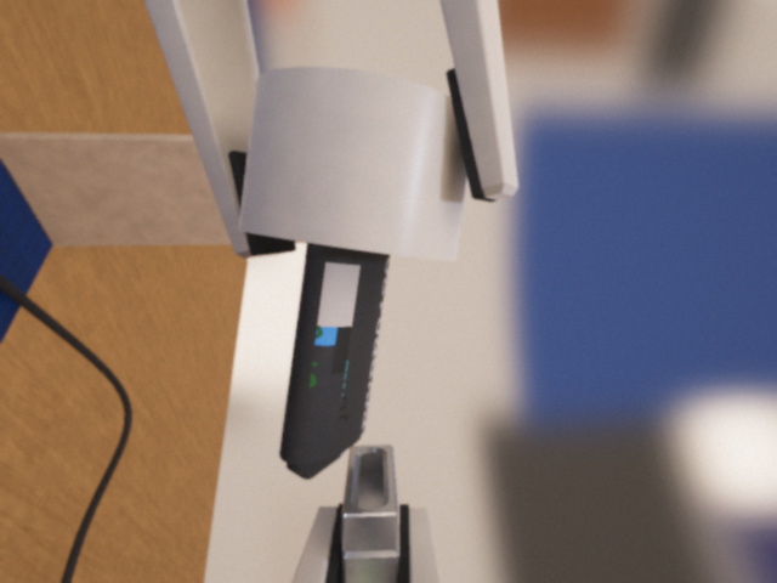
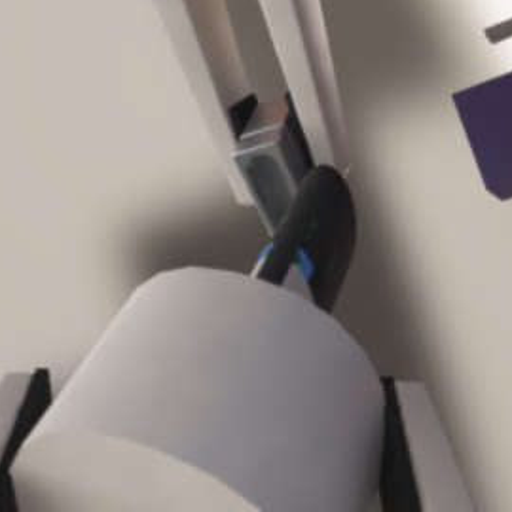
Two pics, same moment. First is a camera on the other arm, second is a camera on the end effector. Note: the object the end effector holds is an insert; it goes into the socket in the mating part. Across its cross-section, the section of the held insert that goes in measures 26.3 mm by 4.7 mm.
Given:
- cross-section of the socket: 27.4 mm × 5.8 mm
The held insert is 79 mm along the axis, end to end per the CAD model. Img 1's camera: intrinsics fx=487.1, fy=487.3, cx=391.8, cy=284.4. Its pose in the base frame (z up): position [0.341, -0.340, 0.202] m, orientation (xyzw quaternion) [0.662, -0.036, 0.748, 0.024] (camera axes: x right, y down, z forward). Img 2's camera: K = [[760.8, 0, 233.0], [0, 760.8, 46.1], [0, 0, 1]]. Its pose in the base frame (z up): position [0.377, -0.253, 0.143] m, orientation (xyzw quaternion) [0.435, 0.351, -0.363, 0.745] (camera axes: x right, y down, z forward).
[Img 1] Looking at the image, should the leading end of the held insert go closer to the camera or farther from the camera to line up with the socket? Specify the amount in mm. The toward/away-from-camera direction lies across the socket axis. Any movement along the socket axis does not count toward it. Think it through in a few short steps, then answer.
Img 1: tip at [322, 465], socket at [370, 474]
Img 2: tip at [333, 210], socket at [284, 212]
Let g be the gap along the axis, d the offset away from img 1's camera, and s the offset to the right in img 1
s ≈ -10.9 mm
In img 1 it looks 2.3 mm out along the axis: 0.9 g + 0.44 d + 0.02 s = 2.3
In img 2 it looks 9.6 mm across the axis (right is positive): 0.68 d - 0.74 s = 9.6
Solving: g = 1.7 mm, d = 2.3 mm
Answer: Closer, 2.3 mm
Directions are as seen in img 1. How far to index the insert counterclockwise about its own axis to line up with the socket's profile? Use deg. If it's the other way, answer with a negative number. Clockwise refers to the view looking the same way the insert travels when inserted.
25
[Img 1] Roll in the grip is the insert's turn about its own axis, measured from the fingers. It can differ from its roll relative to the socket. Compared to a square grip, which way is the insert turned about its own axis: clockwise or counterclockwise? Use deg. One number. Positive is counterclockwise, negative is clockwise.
1
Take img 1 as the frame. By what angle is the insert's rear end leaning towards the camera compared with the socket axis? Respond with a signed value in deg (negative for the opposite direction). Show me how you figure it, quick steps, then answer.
If it were straight, the insert would be seen about 65° from end-on
It's seen about 64° from end-on
Its rear end leans 65 - 64 = 1° closer to the camera, so its tip points farther from the camera
Answer: 1
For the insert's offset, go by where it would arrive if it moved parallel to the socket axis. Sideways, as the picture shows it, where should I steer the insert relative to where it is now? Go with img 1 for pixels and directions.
Further right
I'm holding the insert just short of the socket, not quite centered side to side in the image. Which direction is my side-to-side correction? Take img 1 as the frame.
Rightward.
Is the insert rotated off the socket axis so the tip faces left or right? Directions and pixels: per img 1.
Left
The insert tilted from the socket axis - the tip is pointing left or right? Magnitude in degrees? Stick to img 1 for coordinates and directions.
Left, 9°
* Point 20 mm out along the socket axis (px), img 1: [369, 387]
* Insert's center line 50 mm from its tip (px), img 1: [352, 246]
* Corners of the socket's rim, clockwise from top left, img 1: [359, 449], [382, 448], [384, 505], [355, 506]
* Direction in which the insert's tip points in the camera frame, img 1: [-0.14, 0.99, 0.09]
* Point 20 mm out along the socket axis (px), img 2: [265, 269]
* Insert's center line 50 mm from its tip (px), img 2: [247, 396]
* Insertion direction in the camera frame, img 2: [0.24, -0.36, 0.90]
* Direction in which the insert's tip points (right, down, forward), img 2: [0.37, -0.39, 0.84]
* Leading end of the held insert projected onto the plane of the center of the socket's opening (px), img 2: [334, 205]
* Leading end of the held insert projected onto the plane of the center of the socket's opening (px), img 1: [322, 472]
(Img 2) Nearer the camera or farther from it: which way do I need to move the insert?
Farther from it.
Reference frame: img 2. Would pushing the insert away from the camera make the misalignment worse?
No
